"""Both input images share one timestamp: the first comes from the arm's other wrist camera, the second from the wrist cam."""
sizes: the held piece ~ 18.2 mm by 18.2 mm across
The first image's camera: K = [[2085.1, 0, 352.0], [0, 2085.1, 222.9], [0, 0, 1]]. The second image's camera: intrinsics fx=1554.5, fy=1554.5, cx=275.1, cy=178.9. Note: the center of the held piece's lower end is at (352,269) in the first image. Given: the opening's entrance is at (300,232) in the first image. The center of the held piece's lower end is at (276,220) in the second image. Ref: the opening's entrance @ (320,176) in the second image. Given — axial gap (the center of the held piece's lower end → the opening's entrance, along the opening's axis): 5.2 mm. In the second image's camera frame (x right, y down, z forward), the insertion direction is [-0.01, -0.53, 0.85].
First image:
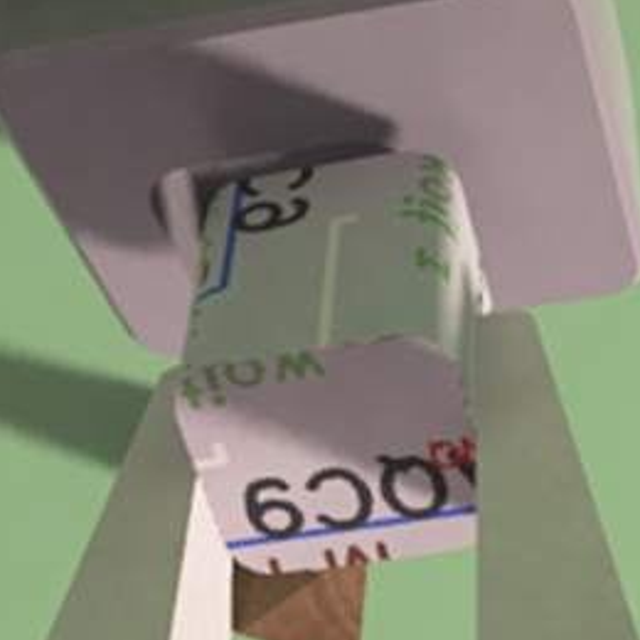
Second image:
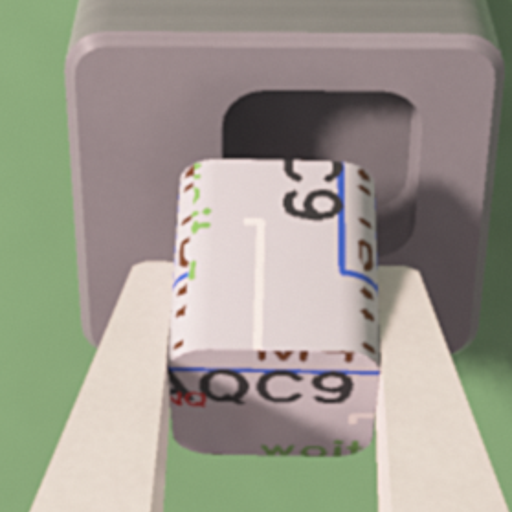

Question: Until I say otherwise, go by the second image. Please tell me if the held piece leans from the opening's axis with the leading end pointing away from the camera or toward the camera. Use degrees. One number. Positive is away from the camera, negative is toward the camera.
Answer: -19

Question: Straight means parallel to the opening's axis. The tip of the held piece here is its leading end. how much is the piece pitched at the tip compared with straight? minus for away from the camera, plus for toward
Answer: +19°
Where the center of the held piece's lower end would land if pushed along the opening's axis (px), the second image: (276,191)

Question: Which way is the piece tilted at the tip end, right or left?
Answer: Right

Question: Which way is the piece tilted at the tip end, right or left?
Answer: Right

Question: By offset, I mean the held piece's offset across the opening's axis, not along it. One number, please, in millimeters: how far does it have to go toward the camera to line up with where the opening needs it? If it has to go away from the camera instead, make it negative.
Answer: +1.5 mm
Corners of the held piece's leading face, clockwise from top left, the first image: (195,187), (450,142), (502,346), (263,385)
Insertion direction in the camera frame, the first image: [-0.01, -0.81, 0.59]
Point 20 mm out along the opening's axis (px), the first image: (299,469)
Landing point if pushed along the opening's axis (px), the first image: (351,210)

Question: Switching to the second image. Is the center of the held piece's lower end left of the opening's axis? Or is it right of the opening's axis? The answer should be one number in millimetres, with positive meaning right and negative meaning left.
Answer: -4.4

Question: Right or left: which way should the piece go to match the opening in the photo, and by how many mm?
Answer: Right, 4.4 mm
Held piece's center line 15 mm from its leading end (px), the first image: (341,404)
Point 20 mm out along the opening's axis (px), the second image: (328,297)
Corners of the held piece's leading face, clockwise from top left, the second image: (178,158), (376,161), (365,276), (185,273)

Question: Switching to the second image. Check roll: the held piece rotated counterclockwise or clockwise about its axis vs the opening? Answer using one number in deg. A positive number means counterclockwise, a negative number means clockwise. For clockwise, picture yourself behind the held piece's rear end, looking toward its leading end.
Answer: 0

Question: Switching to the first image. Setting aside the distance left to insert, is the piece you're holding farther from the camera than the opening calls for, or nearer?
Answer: Nearer

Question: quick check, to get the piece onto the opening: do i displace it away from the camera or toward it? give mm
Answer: away from the camera, 2.7 mm
